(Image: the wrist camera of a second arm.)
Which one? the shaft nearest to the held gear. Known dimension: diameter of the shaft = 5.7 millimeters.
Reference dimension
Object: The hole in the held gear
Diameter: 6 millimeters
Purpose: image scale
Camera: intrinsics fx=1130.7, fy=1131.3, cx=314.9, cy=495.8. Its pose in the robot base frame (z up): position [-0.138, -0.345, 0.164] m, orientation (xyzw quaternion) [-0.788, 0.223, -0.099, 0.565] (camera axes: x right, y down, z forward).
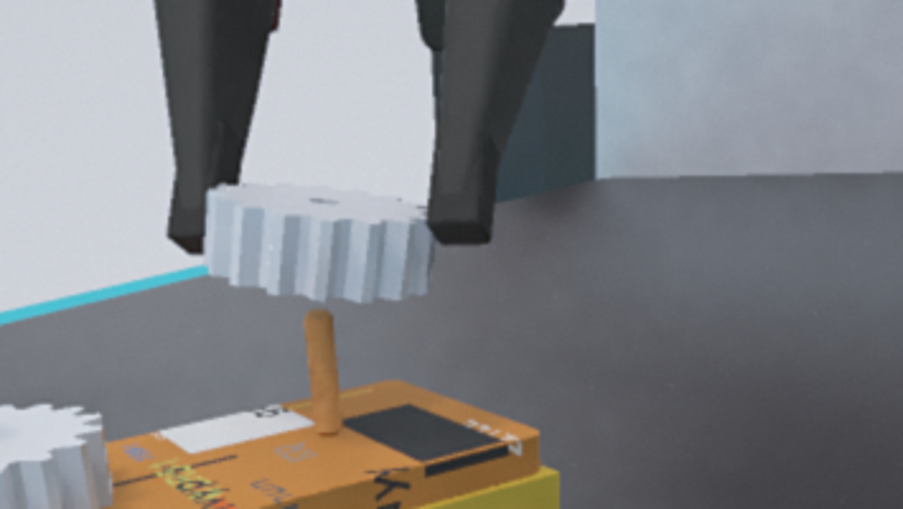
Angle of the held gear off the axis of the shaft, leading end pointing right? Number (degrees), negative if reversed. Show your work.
Leading end at (317, 274)
10 mm back along its center line: (322, 223)
If it were straight, that would be at (312, 223)
The difference has a component of 9.8 px right
At about 5.18 px/mm, that's 9.8 / 5.18 = 1.9 mm
Its tail end leans asin(1.9 / 10) = 11° that way, so its leading end points left
=> -11
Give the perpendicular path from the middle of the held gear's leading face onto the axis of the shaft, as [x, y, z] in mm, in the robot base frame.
[-2.1, -2.8, 0.0]
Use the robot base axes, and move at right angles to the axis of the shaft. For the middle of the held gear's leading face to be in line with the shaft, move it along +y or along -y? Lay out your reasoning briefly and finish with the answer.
Move right ≈ -0.6 mm, along [0.89, -0.45, 0.00]
Move to the far side ≈ -3.5 mm, along [0.45, 0.89, 0.00]
y: -0.6 × -0.45 + -3.5 × 0.89 = -2.8 mm
=> -y
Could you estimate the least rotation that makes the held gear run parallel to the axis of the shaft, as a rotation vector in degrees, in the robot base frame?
[-7, -8, 0]
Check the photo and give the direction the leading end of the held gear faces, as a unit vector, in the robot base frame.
[-0.15, 0.13, -0.98]
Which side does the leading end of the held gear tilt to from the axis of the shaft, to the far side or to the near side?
far side
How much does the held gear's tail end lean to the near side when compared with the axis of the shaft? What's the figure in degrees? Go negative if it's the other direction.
3
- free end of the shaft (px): (317, 310)
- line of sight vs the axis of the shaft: 79 degrees
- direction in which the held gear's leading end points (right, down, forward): [-0.10, 0.92, 0.39]
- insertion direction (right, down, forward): [0.10, 0.93, 0.34]
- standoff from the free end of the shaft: 6.3 mm
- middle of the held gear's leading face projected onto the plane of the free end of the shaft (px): (320, 306)
